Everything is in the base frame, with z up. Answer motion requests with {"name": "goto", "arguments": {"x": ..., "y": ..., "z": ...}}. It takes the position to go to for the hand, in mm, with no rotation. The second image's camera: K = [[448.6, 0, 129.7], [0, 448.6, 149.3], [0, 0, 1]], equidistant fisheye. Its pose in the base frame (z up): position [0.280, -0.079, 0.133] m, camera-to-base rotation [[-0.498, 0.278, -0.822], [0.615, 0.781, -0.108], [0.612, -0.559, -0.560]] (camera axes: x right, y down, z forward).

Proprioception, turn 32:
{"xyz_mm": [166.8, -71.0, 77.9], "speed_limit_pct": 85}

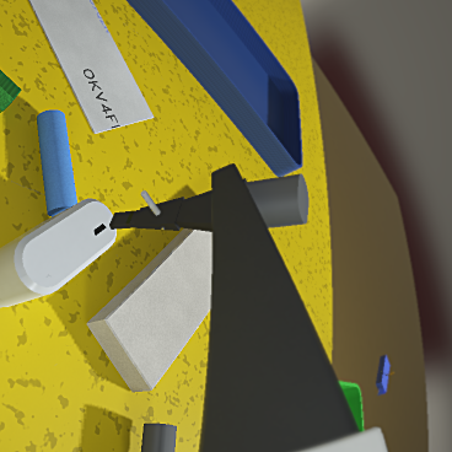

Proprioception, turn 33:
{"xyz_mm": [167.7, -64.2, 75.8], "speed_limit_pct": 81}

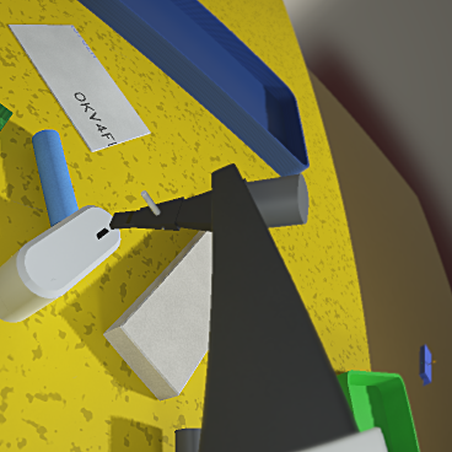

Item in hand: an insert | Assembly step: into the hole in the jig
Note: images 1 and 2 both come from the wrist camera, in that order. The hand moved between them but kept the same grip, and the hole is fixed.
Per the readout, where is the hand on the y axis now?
-64.2
